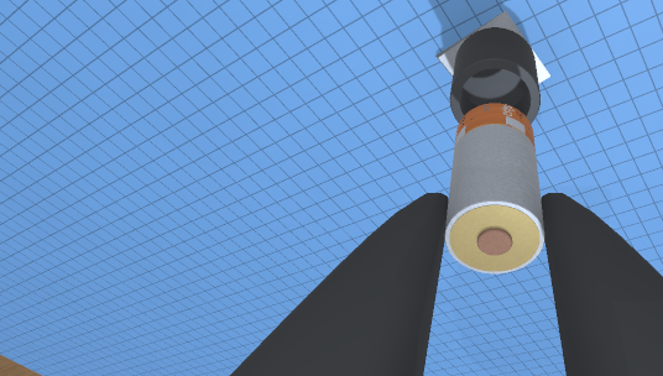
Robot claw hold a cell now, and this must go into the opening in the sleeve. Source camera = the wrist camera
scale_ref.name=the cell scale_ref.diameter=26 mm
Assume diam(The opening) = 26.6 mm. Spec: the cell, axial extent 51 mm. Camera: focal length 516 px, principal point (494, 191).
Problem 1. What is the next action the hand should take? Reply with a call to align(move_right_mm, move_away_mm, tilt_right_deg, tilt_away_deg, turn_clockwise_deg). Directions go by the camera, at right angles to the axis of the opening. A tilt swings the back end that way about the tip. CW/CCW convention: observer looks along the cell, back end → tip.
align(0.2, -0.2, 0, 0, 0)
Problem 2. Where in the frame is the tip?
(494, 137)
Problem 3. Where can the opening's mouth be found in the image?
(495, 101)
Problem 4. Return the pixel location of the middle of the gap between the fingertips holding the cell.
(494, 206)
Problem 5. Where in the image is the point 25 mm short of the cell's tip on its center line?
(494, 182)
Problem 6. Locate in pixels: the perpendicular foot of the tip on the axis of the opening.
(495, 136)
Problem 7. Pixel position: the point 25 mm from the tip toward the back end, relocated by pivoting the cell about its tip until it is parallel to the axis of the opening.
(494, 182)
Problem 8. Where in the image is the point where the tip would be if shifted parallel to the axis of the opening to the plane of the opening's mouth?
(494, 102)
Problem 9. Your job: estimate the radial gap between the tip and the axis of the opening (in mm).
0.3 mm
